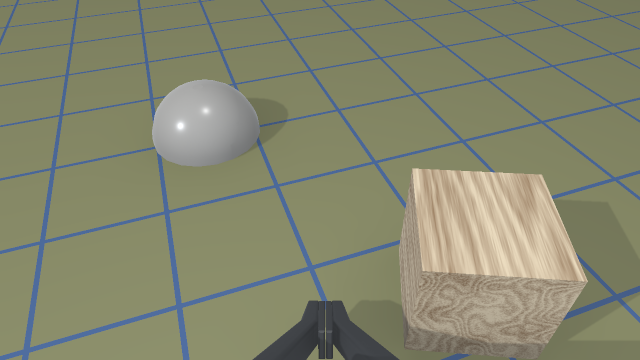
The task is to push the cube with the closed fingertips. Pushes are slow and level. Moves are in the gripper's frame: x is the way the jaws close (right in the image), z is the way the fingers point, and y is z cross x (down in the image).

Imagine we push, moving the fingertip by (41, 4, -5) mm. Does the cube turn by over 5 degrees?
Yes.

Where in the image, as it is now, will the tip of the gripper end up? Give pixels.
(440, 327)

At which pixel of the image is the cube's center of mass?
(473, 261)

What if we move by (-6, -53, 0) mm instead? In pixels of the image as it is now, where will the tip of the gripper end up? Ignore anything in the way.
(305, 166)

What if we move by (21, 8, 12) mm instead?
(378, 318)

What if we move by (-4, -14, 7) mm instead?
(314, 268)

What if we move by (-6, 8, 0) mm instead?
(307, 334)

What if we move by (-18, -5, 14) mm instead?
(280, 285)
